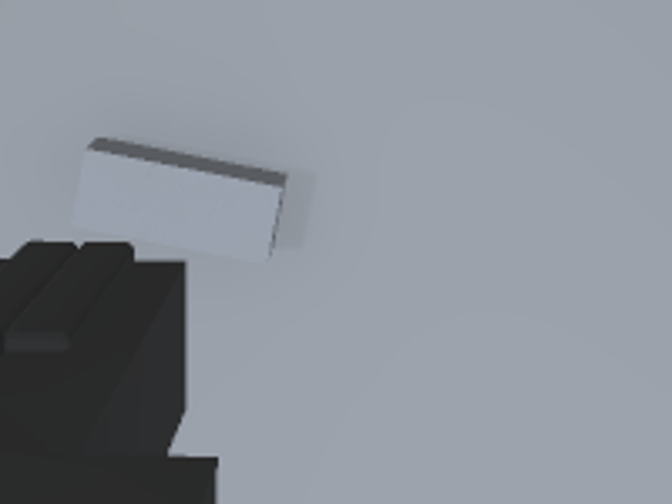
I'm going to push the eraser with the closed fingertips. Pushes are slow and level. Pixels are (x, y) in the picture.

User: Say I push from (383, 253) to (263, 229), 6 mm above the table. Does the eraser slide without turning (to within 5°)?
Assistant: Yes.
